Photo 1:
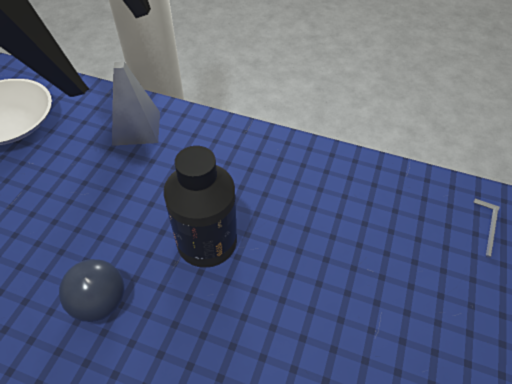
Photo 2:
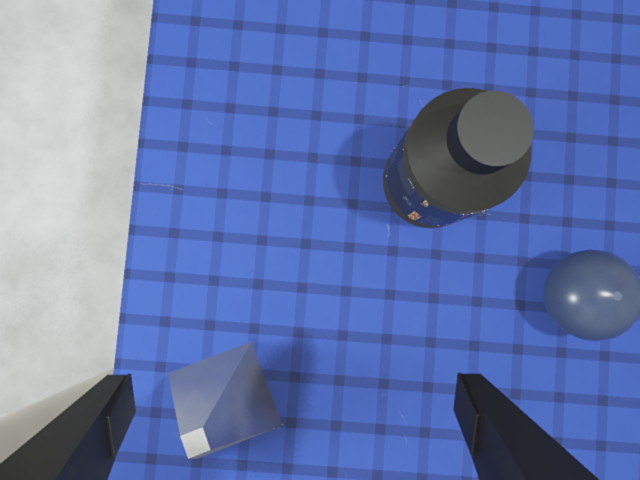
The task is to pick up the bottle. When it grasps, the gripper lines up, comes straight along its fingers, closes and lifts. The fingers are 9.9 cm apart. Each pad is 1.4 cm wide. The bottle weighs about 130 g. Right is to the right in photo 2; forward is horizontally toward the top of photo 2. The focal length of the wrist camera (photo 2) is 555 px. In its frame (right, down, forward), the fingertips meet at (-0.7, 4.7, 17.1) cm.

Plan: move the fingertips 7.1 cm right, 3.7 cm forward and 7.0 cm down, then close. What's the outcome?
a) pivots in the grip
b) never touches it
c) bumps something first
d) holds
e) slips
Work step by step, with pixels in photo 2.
Open fingertips: (346, 274) and (569, 274)
Their height above the table: 5.7 cm
Way in: clear.
Between the pads: nothing. They close 2.2 cm to the side of it.
Answer: b
